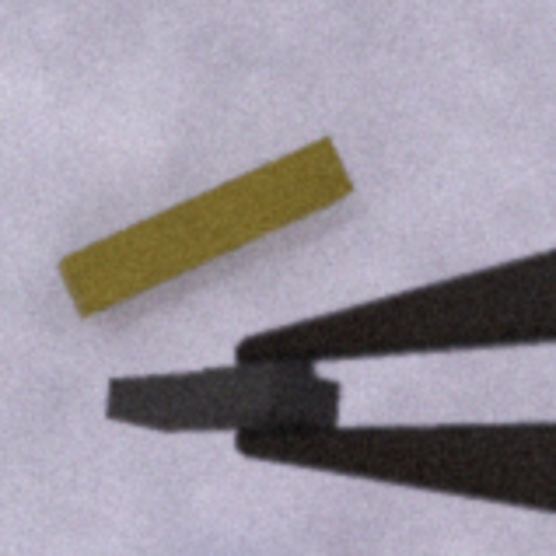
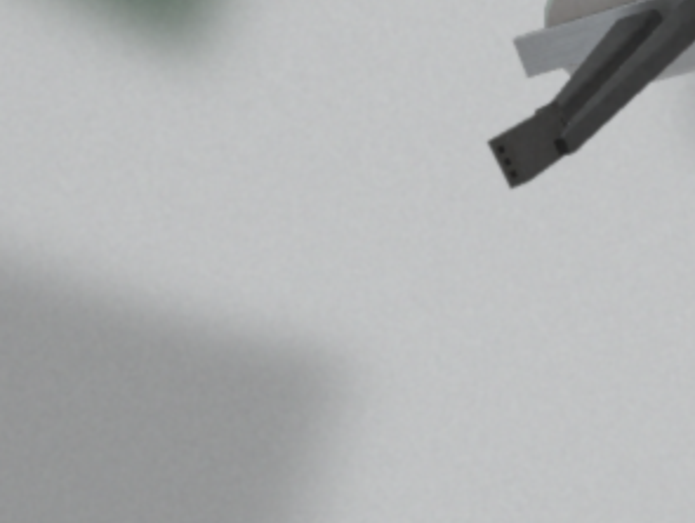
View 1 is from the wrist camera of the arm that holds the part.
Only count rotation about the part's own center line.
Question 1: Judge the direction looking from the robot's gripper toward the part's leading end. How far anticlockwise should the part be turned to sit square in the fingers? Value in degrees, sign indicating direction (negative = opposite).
9.0
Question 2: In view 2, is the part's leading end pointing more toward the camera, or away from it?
toward
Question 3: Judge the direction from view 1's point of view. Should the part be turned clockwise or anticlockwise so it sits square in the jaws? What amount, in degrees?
anticlockwise, 9.0°
